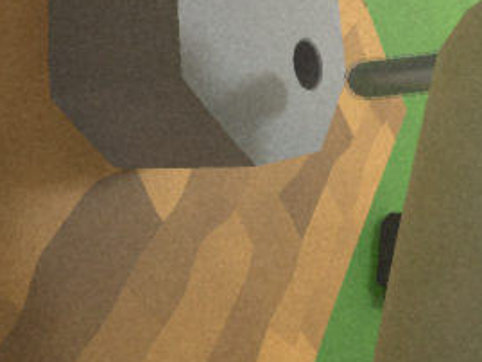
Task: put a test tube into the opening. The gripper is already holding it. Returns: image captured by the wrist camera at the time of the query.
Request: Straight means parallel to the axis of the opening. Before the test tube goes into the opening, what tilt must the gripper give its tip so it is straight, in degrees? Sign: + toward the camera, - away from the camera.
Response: -12°
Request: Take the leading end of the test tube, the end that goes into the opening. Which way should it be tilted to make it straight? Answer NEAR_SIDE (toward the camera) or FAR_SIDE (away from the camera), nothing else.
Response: FAR_SIDE
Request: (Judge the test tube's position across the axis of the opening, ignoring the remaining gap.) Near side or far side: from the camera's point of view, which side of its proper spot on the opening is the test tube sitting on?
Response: Near side
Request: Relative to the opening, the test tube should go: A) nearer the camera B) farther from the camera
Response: B
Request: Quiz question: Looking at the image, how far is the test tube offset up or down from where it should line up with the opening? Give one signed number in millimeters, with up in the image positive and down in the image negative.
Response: -4.7 mm
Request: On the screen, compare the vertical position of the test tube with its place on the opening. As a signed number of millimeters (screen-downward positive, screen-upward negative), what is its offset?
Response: +4.7 mm
